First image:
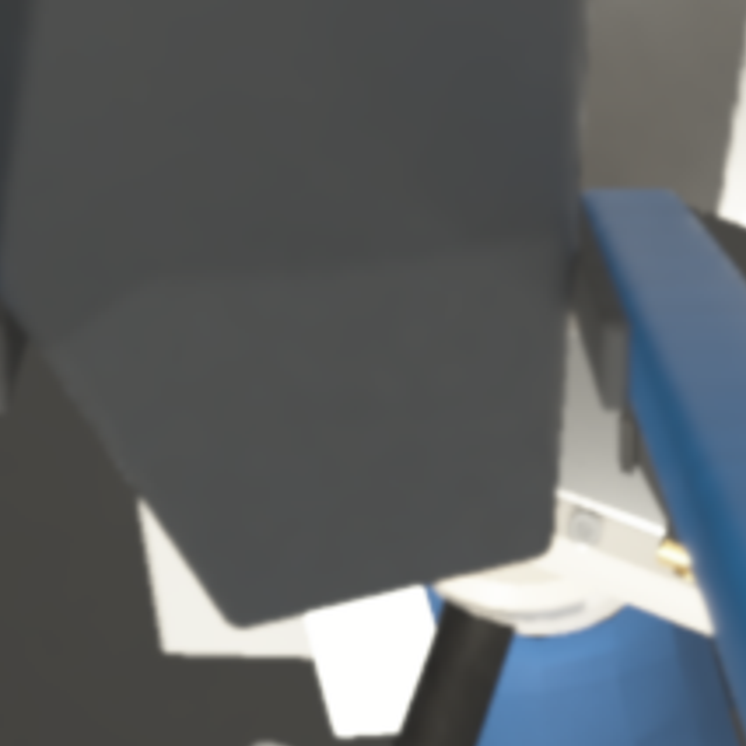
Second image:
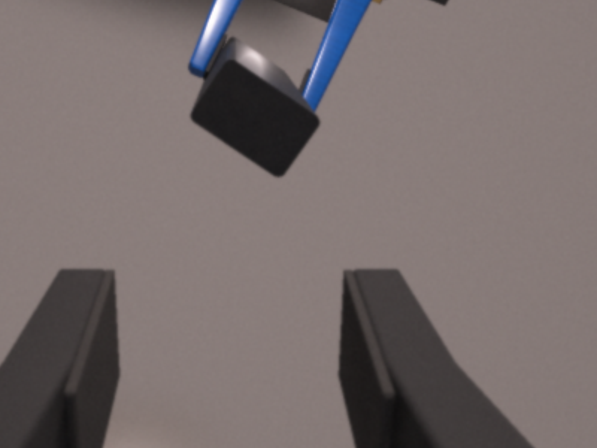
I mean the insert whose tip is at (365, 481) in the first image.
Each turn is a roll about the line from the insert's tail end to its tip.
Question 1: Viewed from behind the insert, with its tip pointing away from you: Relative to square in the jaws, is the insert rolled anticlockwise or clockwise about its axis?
anticlockwise
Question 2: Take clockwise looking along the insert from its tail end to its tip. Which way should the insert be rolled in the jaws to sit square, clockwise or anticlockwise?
clockwise
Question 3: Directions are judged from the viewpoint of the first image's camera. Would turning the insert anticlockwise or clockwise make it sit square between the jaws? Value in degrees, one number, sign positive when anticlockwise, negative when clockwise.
-12
